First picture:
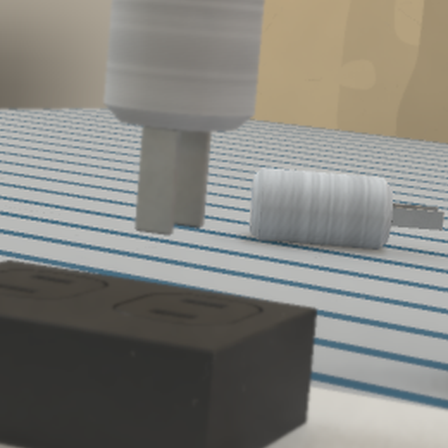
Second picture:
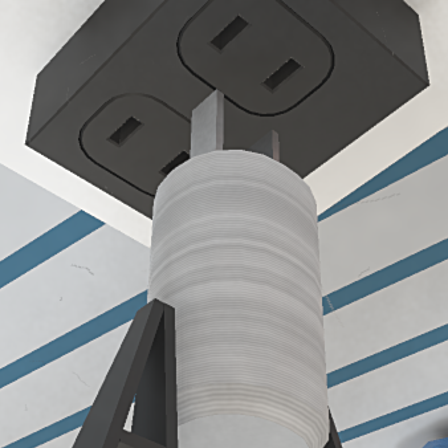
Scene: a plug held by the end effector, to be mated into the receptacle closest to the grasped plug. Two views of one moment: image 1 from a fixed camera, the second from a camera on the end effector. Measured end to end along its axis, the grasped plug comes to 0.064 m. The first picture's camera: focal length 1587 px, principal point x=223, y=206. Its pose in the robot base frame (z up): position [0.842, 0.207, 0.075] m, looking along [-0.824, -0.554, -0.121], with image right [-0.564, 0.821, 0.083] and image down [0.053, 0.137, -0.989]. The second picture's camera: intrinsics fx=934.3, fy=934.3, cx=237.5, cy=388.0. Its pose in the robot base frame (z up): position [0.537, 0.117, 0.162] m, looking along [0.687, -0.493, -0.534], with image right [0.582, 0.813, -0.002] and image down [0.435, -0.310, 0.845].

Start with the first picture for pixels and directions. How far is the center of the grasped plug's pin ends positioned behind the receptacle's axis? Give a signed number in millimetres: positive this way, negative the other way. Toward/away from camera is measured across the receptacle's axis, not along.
2.3

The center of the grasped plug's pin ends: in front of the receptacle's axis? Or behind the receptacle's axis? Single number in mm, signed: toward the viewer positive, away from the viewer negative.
-2.3

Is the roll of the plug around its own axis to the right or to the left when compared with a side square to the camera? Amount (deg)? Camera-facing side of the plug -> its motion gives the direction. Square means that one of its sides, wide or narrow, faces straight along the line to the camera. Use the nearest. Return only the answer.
24 degrees left

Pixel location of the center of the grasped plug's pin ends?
x=169, y=229

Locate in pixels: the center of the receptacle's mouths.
x=189, y=308

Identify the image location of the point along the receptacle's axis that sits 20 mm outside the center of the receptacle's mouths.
x=198, y=190

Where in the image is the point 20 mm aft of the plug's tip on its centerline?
x=179, y=111

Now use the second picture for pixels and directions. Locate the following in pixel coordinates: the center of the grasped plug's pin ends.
x=235, y=121

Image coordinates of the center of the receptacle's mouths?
x=256, y=55

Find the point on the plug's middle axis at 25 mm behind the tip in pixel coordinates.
x=235, y=231

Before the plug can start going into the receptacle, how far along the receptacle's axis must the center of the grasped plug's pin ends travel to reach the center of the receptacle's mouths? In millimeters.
12.8 mm

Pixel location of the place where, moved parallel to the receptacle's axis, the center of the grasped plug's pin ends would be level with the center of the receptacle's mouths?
x=236, y=71

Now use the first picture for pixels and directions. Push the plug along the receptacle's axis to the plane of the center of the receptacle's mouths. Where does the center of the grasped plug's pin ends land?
x=163, y=304
